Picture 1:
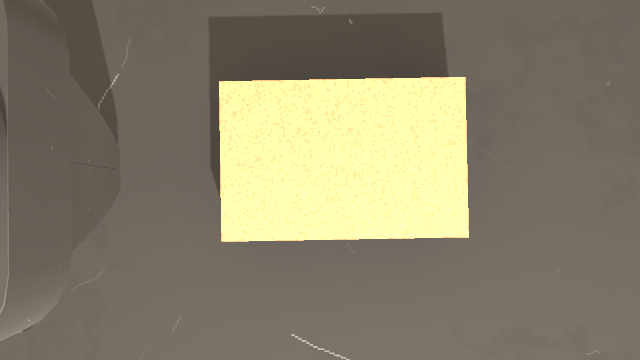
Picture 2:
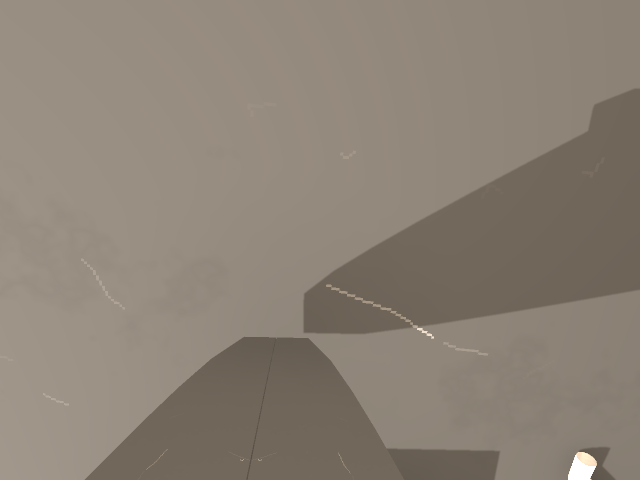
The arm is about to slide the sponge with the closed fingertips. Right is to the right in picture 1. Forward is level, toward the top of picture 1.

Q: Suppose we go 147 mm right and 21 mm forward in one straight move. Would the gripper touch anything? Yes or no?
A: Yes
